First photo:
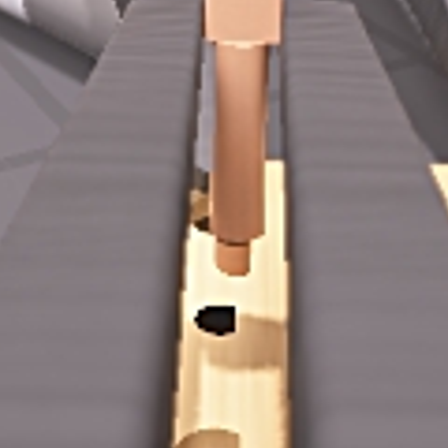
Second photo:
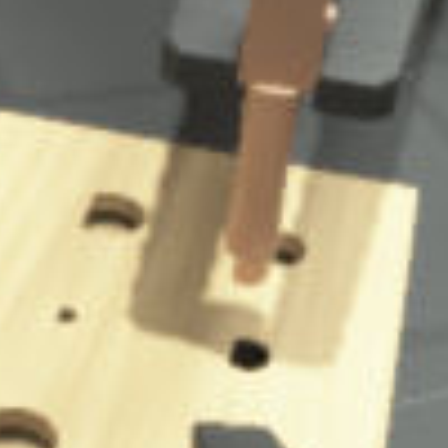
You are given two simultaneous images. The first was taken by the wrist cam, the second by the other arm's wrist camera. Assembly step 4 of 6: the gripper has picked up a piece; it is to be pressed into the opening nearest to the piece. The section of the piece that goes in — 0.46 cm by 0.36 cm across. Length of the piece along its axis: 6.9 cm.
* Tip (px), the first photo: x=236, y=264
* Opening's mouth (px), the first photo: x=219, y=319
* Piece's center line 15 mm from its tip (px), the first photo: x=239, y=125
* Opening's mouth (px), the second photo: x=246, y=354
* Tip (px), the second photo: x=246, y=273
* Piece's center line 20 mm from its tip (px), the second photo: x=272, y=112
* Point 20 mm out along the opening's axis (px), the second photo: x=273, y=199
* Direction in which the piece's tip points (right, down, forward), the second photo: [-0.01, 0.78, 0.62]
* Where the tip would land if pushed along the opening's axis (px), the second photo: x=236, y=334
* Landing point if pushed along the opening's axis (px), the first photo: x=234, y=337
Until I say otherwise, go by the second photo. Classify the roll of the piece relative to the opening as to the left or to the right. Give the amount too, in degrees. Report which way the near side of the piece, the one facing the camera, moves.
Unclear from this view: somewhere between 17° left and 14° right. I'd look again from closer, or from another side.
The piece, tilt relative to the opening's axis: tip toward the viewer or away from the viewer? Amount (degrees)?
2° away
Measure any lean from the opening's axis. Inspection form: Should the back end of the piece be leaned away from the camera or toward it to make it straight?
The back end should be leaned 2° away from the camera.
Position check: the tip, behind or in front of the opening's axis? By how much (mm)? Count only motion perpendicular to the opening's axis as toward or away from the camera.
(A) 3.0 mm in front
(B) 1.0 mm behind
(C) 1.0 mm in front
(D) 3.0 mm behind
D
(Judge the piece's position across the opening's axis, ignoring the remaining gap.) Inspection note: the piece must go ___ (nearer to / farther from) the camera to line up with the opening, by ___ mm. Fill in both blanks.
Nearer to, 3.0 mm
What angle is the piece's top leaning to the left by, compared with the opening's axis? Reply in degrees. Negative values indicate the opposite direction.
0
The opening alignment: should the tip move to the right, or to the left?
Right
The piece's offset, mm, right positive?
-1.4 mm
